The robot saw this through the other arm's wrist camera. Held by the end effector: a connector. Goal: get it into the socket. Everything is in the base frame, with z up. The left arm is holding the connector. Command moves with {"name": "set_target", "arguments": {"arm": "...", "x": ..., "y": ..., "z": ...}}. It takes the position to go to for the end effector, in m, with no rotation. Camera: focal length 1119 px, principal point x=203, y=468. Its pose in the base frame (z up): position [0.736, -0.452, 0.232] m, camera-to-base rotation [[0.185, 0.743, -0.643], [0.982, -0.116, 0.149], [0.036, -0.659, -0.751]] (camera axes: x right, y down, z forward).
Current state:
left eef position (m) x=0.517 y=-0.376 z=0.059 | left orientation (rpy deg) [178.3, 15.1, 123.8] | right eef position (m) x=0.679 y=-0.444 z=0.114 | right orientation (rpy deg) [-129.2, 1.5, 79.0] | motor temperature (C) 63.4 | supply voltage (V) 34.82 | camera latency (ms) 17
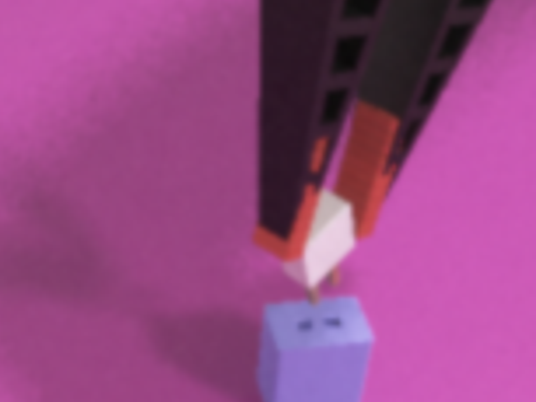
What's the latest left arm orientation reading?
[178.3, 15.1, 123.8]
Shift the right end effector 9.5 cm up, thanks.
{"name": "set_target", "arguments": {"arm": "right", "x": 0.679, "y": -0.444, "z": 0.209}}
